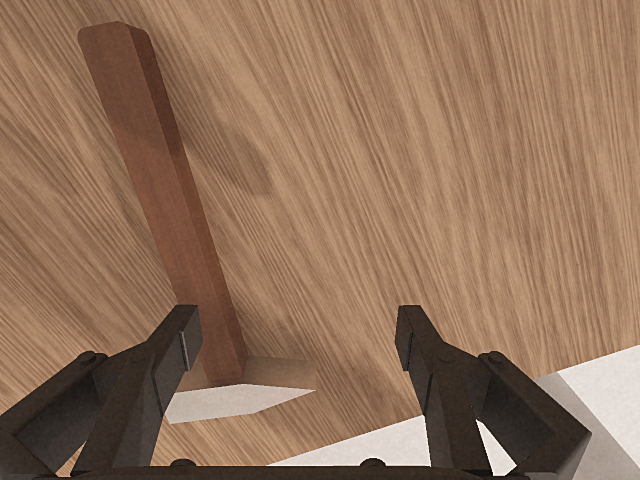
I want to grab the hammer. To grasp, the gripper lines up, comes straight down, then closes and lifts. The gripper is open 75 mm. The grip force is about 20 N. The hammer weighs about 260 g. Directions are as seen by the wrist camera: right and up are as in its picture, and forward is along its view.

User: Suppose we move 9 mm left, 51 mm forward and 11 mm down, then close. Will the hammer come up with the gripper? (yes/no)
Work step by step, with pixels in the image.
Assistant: Open fingertips: [216, 321] and [358, 322]
Their height above the table: 4 mm
Way in: a finger hits the hammer at [205, 322].
Answer: no

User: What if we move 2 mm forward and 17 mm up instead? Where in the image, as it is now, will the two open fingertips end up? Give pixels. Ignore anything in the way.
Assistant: [202, 280] and [395, 280]

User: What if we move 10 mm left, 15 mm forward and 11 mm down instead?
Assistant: [189, 341] and [364, 341]

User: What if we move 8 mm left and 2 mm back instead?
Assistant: [178, 325] and [376, 325]

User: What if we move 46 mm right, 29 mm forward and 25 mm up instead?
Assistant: [319, 254] and [479, 255]

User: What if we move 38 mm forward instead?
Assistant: [227, 305] and [379, 305]

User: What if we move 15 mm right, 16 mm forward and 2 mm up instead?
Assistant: [247, 309] and [422, 309]

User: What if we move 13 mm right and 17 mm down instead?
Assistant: [235, 366] and [430, 366]
